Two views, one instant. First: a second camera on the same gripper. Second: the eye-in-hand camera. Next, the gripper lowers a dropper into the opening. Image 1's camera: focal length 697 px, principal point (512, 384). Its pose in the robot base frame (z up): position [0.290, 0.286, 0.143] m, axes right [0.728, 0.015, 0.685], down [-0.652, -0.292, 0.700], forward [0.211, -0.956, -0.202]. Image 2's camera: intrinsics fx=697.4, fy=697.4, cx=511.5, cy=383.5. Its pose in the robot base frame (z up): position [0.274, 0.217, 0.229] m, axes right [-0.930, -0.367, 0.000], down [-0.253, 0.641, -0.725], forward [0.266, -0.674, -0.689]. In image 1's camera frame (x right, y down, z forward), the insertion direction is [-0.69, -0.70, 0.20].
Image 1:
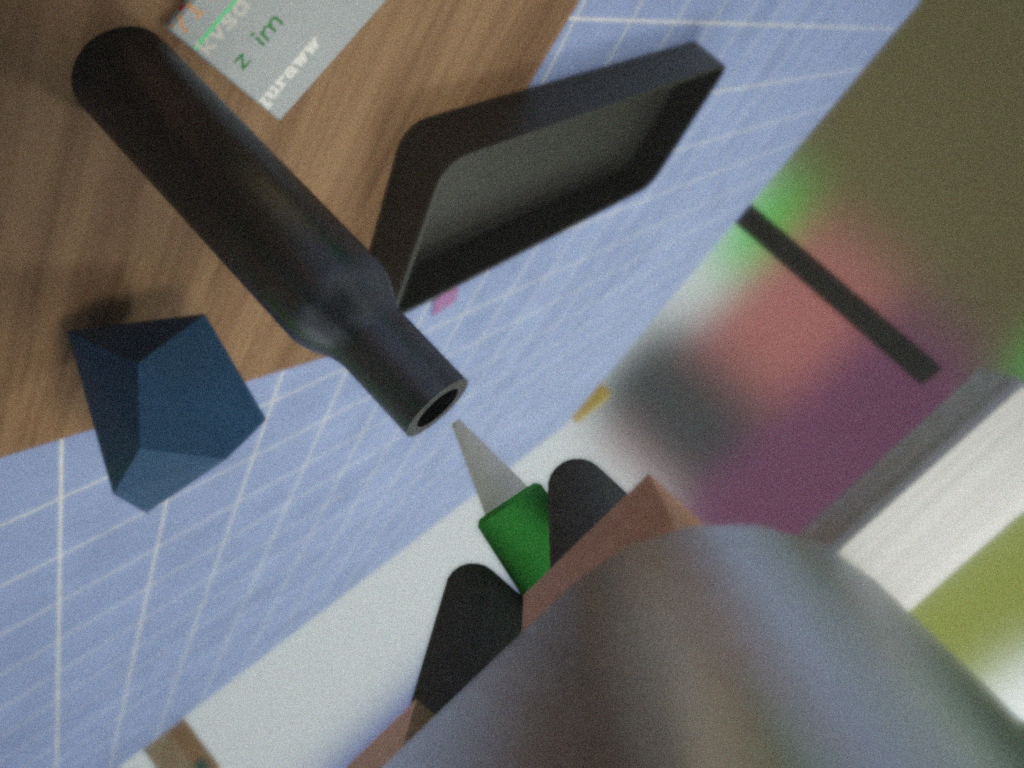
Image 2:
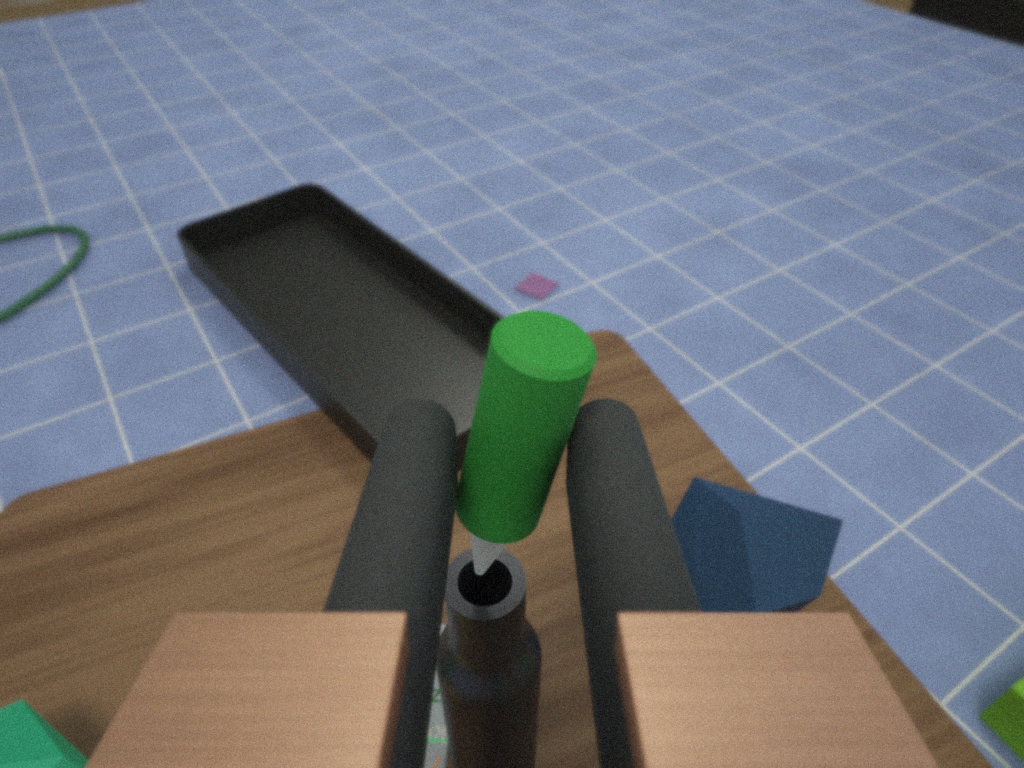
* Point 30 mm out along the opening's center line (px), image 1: (542, 520)
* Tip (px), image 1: (455, 421)
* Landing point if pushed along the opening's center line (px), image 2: (480, 583)
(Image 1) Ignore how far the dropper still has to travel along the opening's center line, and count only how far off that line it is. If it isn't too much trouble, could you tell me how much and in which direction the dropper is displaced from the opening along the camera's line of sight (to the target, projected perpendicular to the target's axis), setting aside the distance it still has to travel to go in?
0.6 mm toward the camera
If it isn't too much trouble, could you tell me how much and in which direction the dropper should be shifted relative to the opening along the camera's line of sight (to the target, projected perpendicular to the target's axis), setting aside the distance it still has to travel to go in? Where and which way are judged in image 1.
0.6 mm away from the camera
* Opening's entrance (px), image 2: (484, 581)
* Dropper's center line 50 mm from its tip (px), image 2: (536, 373)
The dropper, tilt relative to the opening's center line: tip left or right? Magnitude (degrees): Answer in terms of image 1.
Right, 10.1°
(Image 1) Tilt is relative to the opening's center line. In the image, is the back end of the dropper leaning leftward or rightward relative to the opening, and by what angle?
Leftward, 10.1°
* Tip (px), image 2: (479, 570)
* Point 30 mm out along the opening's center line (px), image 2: (479, 484)
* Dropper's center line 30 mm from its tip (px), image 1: (540, 552)
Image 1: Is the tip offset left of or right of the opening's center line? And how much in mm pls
Right, 0.7 mm
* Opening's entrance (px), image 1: (437, 408)
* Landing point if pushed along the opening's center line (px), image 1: (439, 405)
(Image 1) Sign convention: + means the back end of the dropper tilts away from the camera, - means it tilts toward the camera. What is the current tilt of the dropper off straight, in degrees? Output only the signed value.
+4.8
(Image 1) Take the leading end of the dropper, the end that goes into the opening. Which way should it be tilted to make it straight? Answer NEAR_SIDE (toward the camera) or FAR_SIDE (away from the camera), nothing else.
FAR_SIDE
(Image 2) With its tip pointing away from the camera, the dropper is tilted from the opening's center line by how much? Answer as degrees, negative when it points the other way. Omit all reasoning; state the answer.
-1.1
